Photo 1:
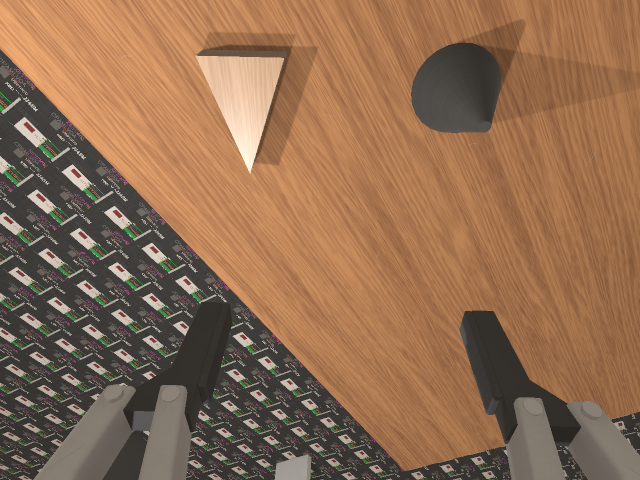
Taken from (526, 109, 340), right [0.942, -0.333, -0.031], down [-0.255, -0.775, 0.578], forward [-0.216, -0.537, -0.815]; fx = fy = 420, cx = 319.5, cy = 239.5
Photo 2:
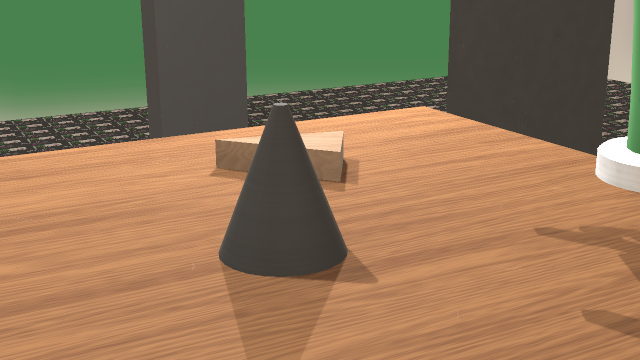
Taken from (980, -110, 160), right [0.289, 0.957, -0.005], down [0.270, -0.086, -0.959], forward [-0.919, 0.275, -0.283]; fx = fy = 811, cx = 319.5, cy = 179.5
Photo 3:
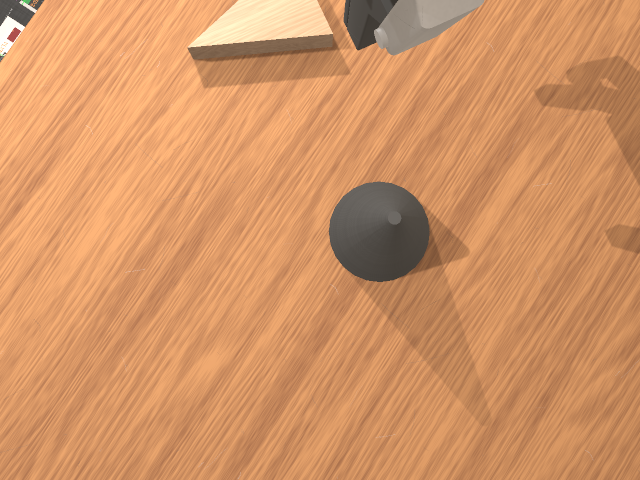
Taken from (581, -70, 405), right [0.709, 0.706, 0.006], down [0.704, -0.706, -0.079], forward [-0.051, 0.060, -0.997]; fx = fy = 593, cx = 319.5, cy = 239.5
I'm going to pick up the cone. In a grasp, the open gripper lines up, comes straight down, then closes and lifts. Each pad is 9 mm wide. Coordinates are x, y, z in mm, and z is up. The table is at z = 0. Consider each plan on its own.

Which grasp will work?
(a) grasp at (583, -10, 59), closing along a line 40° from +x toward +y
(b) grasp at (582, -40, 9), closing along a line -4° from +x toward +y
(a)

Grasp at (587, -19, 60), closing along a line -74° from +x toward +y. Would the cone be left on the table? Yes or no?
No

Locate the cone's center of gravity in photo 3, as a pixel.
(382, 228)

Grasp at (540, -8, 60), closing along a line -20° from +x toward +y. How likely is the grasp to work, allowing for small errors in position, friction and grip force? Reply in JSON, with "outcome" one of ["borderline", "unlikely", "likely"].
{"outcome": "unlikely"}

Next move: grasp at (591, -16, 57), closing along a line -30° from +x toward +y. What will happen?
It's held firmly, and lifts cleanly.

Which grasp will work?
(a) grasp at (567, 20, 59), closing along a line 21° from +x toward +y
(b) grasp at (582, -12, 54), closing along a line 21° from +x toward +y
(b)

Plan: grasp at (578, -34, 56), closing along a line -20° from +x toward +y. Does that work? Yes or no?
No

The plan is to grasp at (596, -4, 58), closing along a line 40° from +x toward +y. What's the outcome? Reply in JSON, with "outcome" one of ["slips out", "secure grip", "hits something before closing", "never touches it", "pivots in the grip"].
{"outcome": "secure grip"}

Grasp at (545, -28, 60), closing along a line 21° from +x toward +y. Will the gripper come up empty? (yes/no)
yes

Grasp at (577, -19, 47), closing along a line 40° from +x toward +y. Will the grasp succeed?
Yes.
